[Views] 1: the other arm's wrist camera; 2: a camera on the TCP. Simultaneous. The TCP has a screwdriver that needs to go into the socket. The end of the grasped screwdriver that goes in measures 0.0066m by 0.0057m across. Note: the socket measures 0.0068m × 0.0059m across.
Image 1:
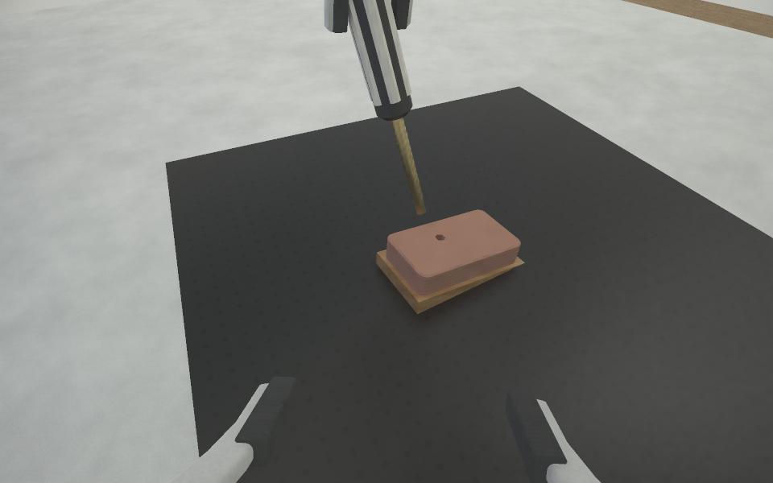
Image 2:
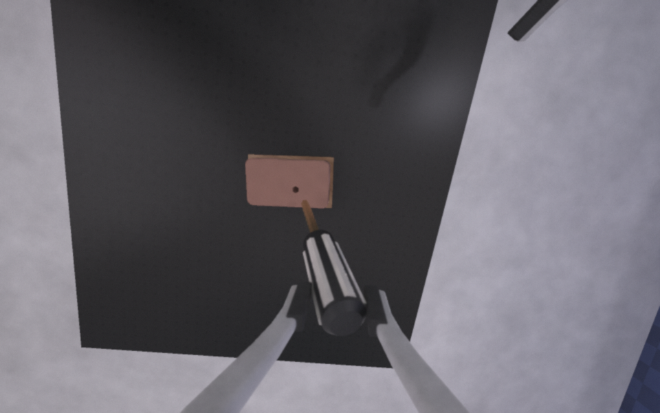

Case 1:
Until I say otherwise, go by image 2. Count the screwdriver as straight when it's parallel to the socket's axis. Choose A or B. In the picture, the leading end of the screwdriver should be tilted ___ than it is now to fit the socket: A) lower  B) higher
A
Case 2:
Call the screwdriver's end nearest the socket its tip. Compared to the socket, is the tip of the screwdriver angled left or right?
Left.
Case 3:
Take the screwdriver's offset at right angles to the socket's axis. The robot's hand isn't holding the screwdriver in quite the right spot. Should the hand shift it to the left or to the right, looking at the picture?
It should shift it to the left.
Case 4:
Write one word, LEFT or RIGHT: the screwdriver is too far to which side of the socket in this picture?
RIGHT
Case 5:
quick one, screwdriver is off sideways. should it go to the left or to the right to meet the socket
to the left
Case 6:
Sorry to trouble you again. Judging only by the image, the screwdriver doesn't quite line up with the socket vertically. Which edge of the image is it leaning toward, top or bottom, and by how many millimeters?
Bottom, 8.6 mm
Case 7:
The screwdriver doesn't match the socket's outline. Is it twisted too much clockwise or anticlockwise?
clockwise
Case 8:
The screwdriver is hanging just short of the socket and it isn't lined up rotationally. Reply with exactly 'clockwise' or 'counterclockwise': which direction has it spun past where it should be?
clockwise
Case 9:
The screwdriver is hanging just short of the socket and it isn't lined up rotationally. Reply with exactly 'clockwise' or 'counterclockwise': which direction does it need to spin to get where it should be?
counterclockwise
